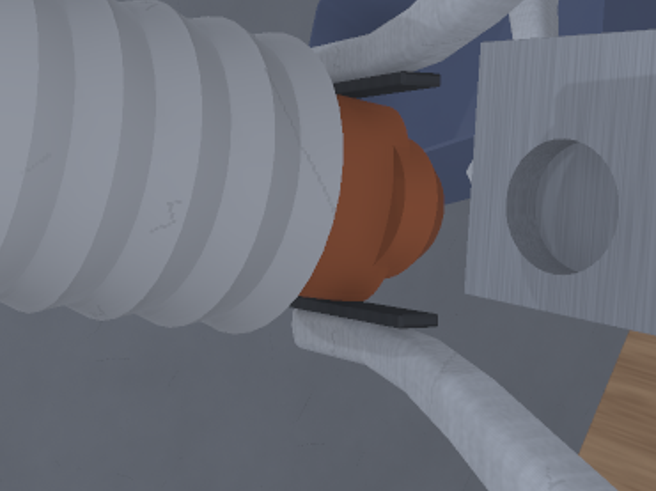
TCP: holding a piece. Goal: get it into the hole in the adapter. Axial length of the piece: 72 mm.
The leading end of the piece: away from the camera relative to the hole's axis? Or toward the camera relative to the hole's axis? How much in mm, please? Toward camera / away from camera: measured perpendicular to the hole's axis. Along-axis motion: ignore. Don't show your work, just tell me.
2 mm away
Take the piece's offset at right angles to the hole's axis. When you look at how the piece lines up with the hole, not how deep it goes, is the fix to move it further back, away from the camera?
No
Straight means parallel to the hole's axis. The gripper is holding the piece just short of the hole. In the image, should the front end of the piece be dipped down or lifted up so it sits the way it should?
up
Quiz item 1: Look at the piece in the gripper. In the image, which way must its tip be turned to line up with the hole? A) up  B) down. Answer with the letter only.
A
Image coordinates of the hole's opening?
(559, 206)
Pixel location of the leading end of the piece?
(405, 210)
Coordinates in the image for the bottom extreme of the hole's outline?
(559, 274)
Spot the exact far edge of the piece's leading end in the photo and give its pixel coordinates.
(370, 210)
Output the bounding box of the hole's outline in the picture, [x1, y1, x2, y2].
[506, 139, 619, 275]
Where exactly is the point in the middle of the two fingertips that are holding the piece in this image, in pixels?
(305, 198)
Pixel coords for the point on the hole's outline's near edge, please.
(619, 207)
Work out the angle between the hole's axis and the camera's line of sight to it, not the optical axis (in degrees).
41
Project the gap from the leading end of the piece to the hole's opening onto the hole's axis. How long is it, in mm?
30 mm
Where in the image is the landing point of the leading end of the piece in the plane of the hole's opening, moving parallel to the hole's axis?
(550, 211)
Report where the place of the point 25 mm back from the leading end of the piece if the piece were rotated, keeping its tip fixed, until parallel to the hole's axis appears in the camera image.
(262, 210)
